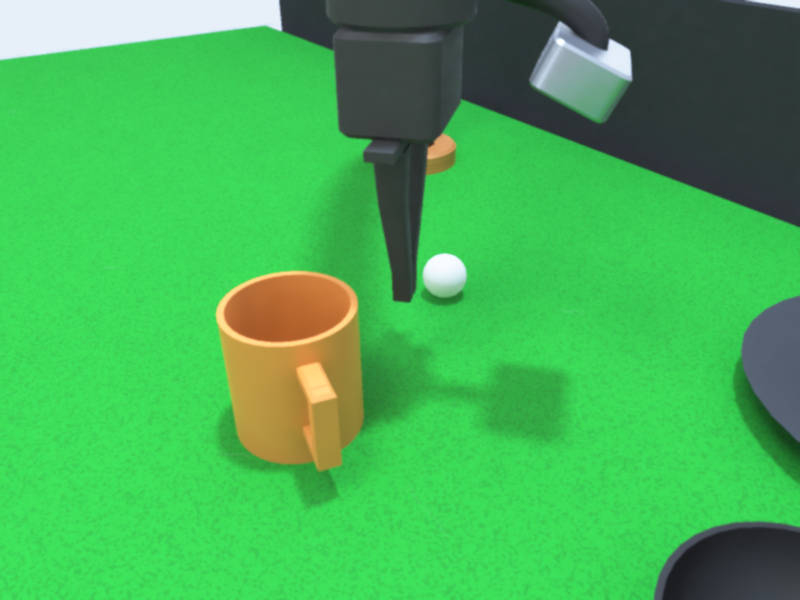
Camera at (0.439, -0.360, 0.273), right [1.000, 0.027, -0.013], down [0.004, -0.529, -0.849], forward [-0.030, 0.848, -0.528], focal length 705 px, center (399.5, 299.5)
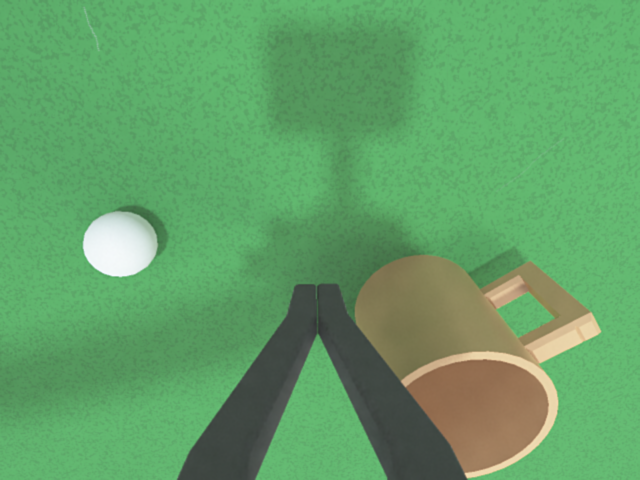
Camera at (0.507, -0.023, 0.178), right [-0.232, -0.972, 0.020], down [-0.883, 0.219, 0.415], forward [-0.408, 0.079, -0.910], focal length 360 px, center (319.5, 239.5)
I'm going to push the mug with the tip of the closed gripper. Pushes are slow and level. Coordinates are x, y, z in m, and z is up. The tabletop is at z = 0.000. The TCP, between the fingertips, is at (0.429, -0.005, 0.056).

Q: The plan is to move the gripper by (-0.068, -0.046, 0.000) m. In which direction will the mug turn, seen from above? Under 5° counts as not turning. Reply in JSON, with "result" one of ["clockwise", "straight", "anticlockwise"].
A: {"result": "anticlockwise"}

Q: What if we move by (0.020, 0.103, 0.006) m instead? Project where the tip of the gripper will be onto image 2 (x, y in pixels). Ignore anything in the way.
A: (46, 315)

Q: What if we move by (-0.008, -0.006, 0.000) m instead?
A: (336, 307)

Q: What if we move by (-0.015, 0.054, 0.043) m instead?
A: (165, 443)

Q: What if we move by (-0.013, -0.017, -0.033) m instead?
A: (355, 273)
